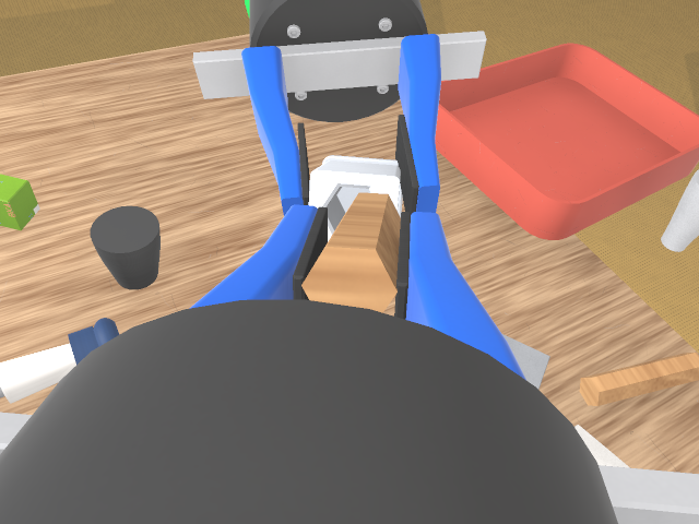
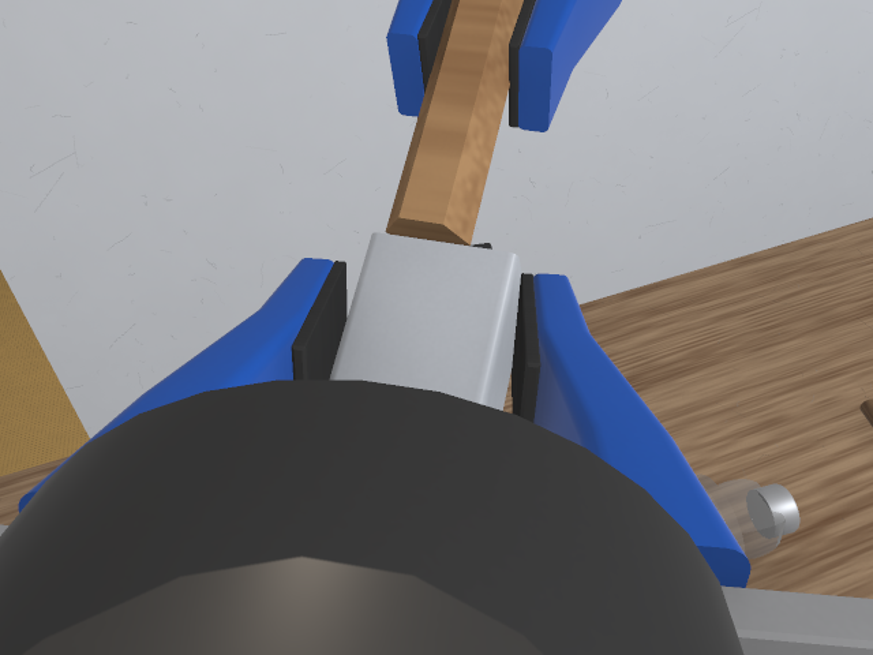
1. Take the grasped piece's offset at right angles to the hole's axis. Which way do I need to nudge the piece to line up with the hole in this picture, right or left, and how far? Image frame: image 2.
Right, 6.3 mm

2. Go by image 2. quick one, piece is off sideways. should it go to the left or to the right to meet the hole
to the right

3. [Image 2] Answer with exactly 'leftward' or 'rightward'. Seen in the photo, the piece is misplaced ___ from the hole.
leftward

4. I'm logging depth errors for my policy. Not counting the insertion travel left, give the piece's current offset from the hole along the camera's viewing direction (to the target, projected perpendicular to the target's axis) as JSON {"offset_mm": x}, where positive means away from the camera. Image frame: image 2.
{"offset_mm": 1.9}

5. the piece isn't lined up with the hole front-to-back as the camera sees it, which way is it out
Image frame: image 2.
back, away from the camera

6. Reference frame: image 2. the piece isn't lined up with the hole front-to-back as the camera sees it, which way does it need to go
forward, toward the camera
